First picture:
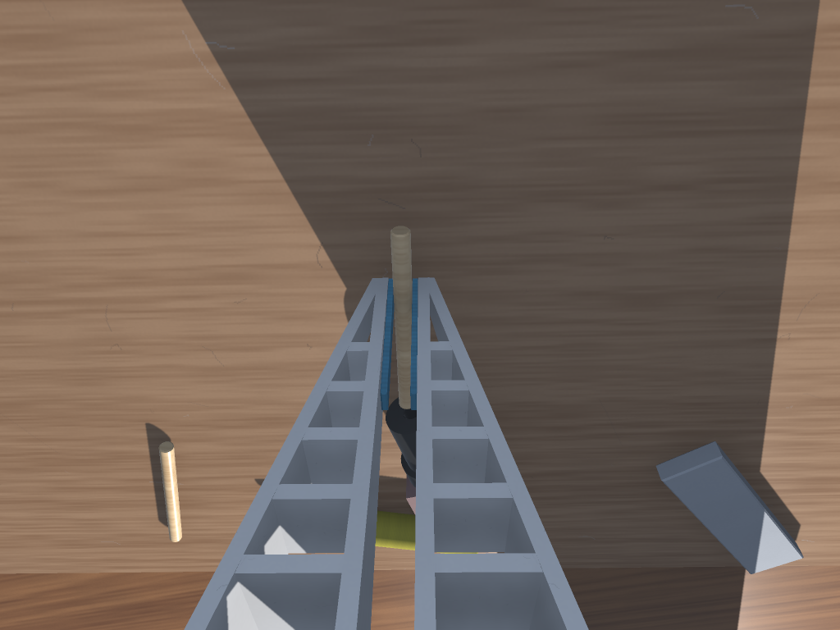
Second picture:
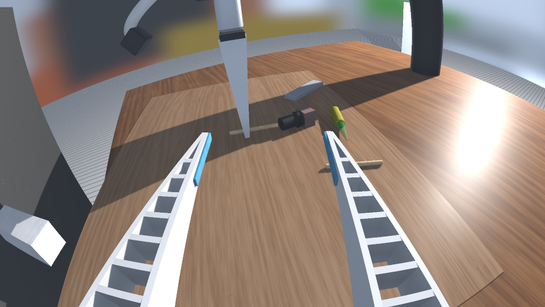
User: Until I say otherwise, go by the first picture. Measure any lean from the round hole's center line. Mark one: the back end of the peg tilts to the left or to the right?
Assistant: right
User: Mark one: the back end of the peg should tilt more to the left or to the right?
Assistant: left
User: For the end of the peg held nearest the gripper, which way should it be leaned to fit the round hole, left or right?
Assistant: left
